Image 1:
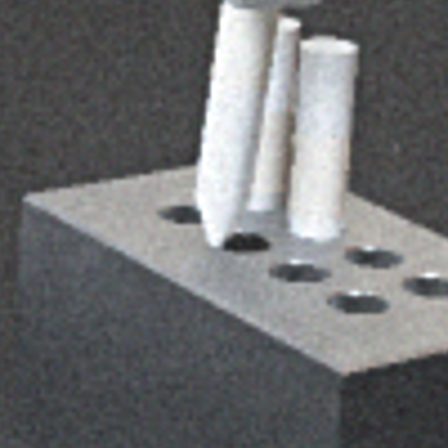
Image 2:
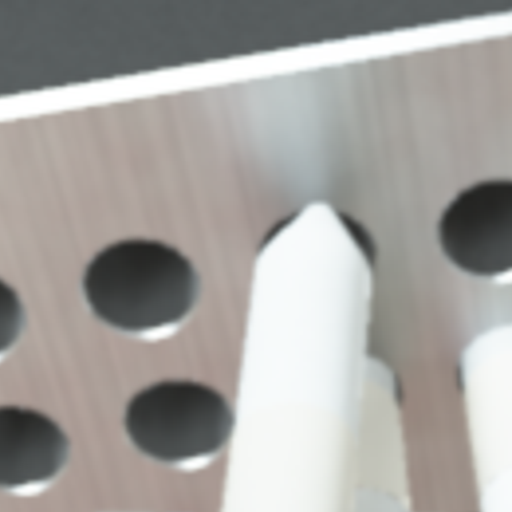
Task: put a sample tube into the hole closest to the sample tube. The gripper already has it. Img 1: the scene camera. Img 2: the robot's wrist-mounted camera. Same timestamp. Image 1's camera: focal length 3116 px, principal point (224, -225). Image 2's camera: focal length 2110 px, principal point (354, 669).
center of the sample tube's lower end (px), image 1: (216, 243)
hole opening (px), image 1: (242, 242)
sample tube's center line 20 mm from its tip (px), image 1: (235, 118)
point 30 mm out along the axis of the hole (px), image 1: (255, 47)
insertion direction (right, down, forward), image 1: [-0.06, 0.98, 0.19]
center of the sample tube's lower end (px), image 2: (319, 215)
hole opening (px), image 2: (317, 260)
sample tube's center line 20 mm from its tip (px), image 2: (301, 391)
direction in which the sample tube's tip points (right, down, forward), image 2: [0.05, -0.75, 0.66]
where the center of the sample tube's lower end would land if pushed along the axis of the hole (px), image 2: (319, 213)
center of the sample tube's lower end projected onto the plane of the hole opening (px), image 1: (216, 244)
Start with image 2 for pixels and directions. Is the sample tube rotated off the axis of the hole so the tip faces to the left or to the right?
right
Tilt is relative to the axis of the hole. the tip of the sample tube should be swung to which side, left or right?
left
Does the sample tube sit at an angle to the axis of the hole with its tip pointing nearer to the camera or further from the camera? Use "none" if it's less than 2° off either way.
none
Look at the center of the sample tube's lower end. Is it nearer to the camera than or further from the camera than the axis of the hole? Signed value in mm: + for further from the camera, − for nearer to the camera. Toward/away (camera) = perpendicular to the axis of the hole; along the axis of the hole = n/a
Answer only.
-4.2
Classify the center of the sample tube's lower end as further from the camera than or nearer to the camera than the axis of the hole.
nearer
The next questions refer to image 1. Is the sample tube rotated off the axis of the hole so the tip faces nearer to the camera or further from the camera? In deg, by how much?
5° further
